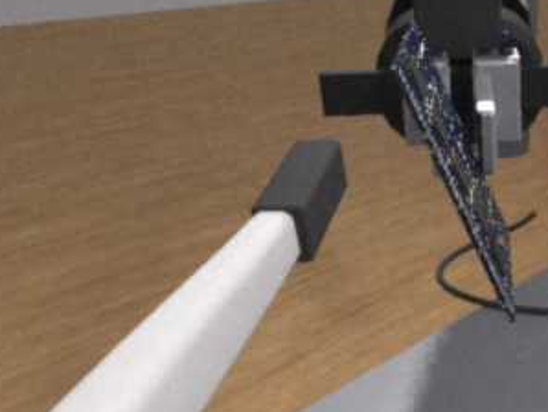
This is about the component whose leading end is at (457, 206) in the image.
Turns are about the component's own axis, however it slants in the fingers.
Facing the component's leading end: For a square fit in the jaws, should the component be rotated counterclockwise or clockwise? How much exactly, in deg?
20 degrees clockwise
